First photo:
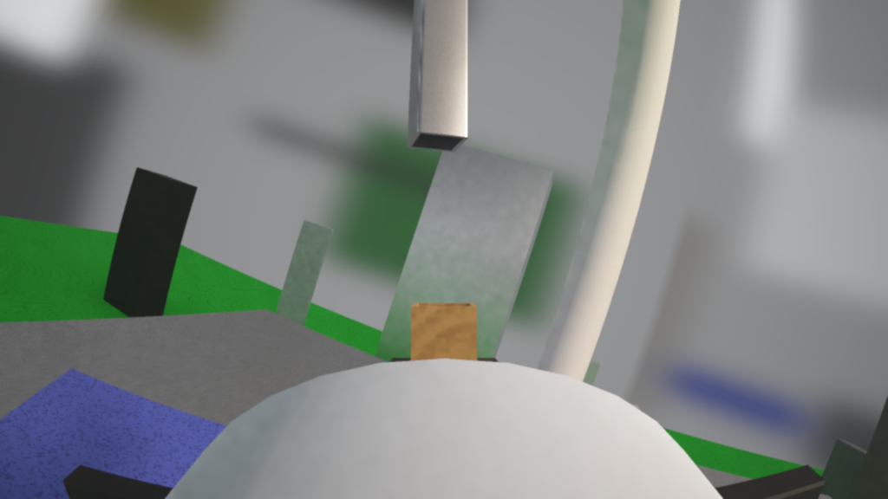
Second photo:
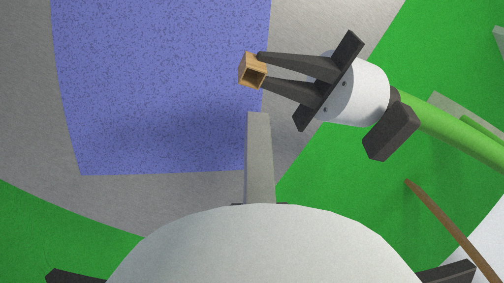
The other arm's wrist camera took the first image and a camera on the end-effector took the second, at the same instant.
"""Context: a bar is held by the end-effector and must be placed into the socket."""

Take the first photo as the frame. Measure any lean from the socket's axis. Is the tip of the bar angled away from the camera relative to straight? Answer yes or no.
no
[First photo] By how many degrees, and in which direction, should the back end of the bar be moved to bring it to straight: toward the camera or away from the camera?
2.8°, toward the camera
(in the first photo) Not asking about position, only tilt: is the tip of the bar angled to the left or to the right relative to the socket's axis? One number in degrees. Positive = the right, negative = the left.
-1.0
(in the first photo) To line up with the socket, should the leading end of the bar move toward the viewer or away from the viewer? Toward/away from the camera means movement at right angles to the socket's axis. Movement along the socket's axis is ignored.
Away
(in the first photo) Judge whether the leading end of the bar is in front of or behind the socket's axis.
In front
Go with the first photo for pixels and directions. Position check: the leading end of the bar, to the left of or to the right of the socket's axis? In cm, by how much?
Left, 0.21 cm
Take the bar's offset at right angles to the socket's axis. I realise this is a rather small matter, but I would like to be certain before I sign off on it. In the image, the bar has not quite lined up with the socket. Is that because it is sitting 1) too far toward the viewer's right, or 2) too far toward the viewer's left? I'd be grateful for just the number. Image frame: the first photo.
2
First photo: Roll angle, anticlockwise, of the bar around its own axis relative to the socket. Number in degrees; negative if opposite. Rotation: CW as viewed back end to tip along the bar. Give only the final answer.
16.0
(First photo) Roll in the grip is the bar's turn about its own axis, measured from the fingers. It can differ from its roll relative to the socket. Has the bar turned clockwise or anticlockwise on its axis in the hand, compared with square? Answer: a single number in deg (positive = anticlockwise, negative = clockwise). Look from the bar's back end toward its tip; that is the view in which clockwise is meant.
-8.3
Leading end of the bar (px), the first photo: [436, 142]
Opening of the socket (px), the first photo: [444, 304]
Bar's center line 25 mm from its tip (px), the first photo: [438, 67]
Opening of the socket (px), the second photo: [252, 78]
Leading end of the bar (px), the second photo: [256, 120]
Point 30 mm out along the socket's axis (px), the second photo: [254, 101]
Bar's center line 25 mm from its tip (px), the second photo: [257, 148]
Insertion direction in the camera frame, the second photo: [-0.04, -0.73, 0.69]
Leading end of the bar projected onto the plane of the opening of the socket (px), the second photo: [253, 81]
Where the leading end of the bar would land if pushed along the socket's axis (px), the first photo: [436, 305]
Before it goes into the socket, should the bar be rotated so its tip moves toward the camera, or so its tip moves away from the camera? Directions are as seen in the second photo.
It should be rotated so its tip moves toward the camera.
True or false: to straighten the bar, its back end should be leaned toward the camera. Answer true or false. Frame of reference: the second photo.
false
